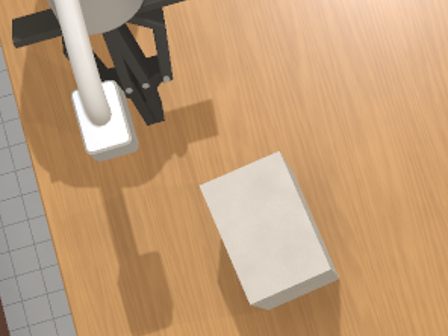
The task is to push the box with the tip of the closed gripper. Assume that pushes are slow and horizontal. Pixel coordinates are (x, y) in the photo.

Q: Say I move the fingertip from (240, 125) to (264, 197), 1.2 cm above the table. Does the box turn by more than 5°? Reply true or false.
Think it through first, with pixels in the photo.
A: In the photo, it goes mostly down.
The center of mass is at (273, 234). Projected to the push's height, it's at (279, 240).
The push's line passes through the center of mass.
Pushing down, through the center of mass, slides it with almost no turn.
Answer: false
